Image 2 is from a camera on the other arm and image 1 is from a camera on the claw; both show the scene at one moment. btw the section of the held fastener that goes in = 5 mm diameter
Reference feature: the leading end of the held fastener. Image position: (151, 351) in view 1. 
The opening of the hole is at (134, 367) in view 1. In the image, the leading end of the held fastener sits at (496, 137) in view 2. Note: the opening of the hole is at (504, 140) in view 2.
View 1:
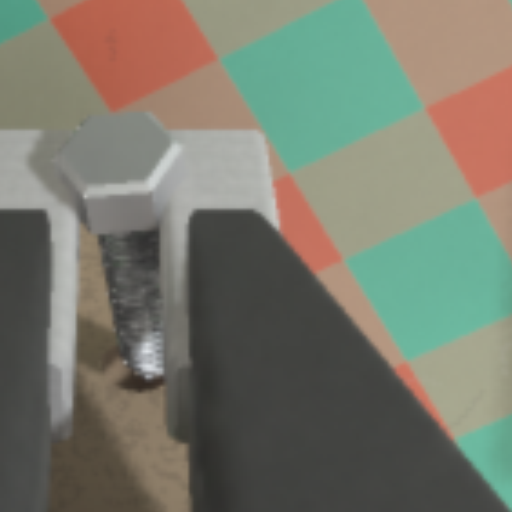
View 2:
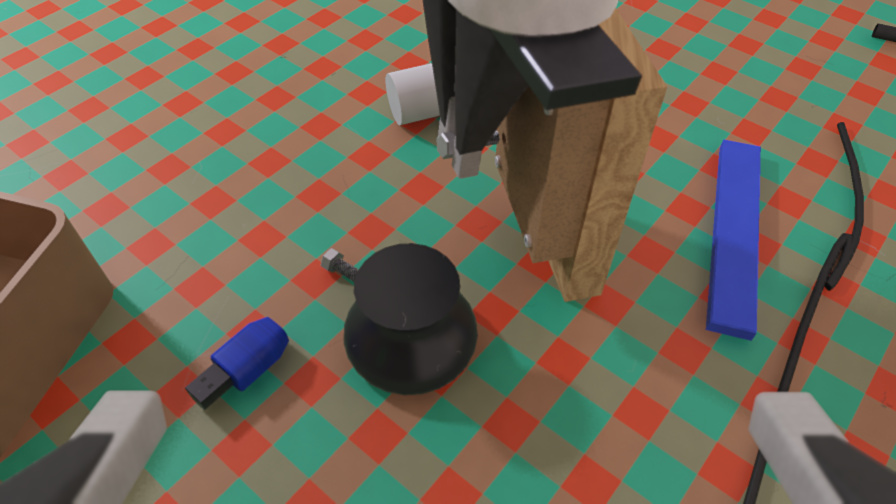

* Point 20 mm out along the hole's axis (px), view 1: (173, 150)
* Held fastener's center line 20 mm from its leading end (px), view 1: (120, 166)
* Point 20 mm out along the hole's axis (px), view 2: (448, 148)
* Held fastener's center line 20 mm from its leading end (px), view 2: (446, 145)
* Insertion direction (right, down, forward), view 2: [0.98, -0.17, 0.13]
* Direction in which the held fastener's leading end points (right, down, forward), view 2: [0.86, -0.22, 0.45]
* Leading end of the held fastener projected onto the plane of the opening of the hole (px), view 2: (503, 136)
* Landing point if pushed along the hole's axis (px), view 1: (145, 379)
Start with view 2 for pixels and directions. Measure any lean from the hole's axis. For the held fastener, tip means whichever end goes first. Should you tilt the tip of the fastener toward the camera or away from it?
toward
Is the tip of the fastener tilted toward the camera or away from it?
away
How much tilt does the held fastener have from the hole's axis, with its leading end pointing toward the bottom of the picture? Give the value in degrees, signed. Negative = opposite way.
-1.1
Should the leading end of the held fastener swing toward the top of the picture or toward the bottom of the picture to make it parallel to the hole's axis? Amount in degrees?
Down, 1.1°
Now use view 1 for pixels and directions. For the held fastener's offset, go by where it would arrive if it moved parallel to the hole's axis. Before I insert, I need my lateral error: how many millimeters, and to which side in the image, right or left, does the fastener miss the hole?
1.0 mm, right
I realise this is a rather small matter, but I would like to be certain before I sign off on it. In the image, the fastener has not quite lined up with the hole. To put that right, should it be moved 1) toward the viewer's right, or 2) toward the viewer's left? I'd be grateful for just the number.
2
